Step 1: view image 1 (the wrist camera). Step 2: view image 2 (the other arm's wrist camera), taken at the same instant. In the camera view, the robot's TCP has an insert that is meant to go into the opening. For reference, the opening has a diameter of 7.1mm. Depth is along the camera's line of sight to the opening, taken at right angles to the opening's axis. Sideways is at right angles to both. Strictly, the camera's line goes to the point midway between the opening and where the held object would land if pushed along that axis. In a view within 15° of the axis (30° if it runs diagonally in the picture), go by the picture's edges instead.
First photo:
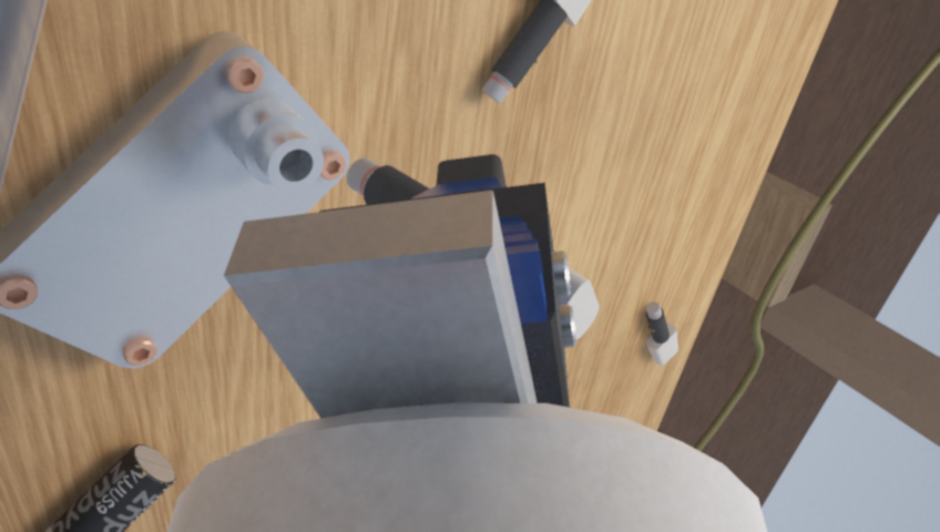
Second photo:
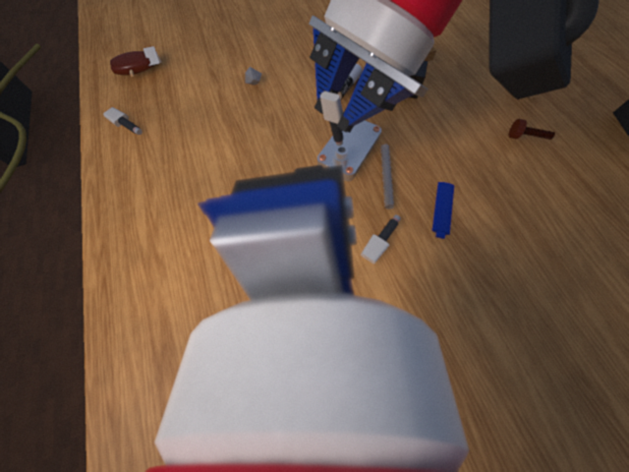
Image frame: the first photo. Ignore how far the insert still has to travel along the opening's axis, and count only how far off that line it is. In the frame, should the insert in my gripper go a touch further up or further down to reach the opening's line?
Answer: down

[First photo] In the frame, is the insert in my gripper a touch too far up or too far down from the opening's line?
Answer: up

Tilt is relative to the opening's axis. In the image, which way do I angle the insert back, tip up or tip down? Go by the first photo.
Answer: Tip up

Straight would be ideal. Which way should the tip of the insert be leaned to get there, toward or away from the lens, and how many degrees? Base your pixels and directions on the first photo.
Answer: Away from the lens, 9.7°
